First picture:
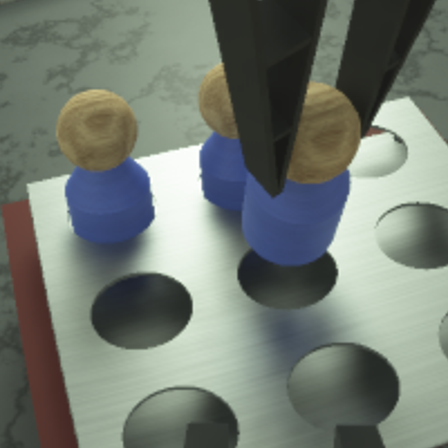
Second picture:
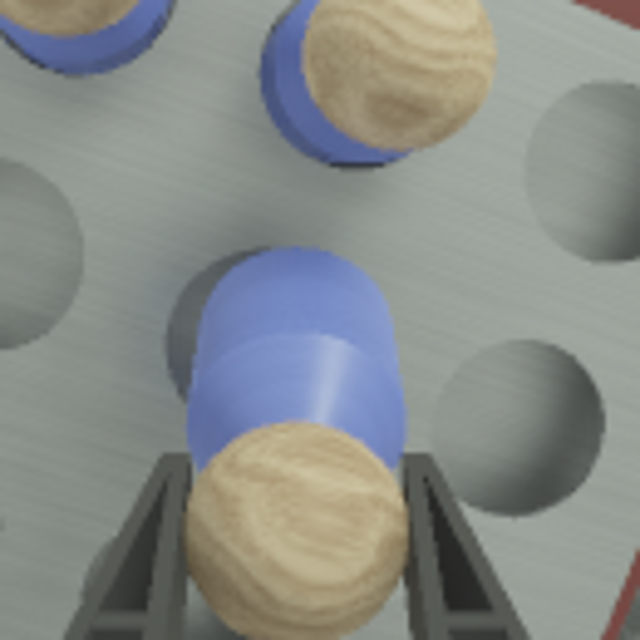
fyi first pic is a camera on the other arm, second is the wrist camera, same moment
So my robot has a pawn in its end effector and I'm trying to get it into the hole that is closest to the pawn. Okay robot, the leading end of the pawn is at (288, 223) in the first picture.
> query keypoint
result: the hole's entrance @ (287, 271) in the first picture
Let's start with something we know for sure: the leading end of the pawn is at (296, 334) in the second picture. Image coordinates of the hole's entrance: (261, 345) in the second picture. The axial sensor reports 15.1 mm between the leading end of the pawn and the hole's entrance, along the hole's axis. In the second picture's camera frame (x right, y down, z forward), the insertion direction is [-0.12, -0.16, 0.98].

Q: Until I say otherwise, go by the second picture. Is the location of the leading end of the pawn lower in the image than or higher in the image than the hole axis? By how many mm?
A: Higher, 3.8 mm

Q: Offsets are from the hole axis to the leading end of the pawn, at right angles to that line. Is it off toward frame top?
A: Yes

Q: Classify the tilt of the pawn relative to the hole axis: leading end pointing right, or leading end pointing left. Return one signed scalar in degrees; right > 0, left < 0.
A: 6

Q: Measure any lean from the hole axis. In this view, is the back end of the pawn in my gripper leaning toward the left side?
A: Yes

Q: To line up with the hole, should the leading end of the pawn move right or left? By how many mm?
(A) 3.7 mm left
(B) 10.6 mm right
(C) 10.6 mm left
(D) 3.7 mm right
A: A

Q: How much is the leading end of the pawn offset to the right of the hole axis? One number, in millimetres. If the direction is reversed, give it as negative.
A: 3.7

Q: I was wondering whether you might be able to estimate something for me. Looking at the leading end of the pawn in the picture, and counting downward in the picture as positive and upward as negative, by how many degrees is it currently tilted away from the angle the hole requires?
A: -19°
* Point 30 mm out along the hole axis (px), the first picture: (286, 197)
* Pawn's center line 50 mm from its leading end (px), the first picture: (311, 129)
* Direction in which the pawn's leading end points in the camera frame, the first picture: [-0.06, 0.54, 0.84]
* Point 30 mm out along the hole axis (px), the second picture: (282, 378)
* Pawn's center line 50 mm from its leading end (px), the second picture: (296, 543)
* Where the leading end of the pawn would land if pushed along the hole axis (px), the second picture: (285, 321)
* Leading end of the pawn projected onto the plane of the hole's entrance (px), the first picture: (289, 259)
